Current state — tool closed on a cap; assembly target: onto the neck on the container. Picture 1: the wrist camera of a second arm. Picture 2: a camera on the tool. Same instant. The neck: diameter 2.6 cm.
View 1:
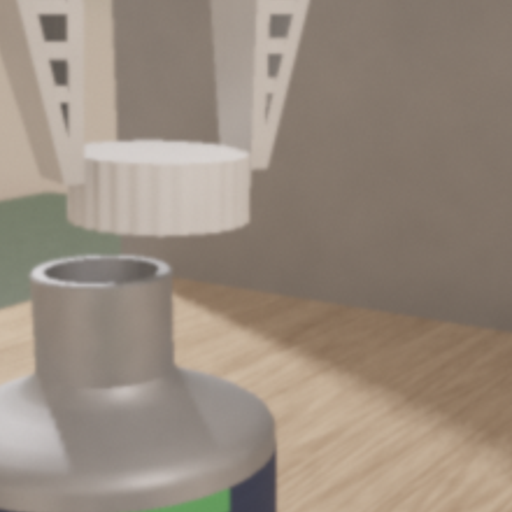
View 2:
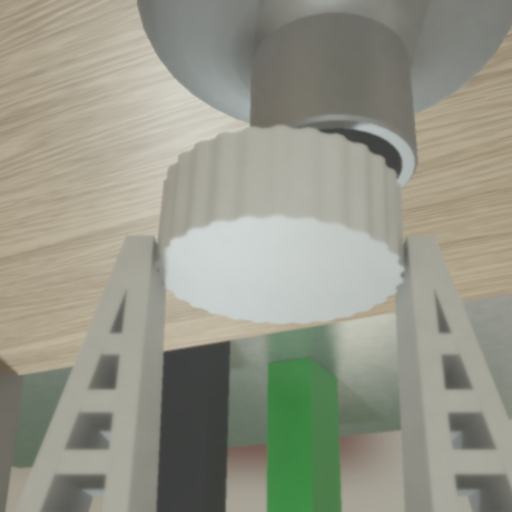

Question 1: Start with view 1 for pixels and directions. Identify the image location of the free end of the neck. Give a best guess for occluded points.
[101, 270]
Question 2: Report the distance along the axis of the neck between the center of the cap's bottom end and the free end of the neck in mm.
10.4 mm
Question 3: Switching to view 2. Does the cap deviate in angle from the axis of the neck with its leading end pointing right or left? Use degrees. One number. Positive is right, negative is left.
+2
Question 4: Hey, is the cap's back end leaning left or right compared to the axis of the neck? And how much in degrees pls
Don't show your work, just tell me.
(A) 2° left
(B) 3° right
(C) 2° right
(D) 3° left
A
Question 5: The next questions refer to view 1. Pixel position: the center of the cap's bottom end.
[159, 218]
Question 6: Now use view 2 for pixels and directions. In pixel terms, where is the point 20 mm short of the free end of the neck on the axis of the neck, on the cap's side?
[336, 288]
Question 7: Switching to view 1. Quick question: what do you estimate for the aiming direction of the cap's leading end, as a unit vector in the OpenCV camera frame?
[-0.04, 0.97, 0.23]
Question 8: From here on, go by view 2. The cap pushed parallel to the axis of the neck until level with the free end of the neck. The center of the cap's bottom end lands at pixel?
[282, 135]
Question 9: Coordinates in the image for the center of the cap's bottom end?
[282, 198]
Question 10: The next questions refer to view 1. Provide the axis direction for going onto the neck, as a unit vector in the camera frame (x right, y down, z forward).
[-0.01, 0.97, 0.25]
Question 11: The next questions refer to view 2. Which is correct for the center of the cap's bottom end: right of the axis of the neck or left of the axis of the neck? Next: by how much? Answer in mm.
Left, 7.5 mm
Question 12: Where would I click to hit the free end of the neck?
[333, 170]
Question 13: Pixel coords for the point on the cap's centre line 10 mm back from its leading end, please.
[280, 264]
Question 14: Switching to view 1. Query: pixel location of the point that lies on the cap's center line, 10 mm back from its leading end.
[159, 163]
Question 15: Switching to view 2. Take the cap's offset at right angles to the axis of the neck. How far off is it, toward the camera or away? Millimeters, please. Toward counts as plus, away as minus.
+9.2 mm
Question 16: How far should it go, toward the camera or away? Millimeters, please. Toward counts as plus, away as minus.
-9.2 mm
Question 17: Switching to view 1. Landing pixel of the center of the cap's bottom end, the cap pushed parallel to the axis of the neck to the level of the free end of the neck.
[161, 274]
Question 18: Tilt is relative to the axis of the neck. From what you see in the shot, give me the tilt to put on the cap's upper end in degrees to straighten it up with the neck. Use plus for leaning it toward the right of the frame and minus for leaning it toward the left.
-2°
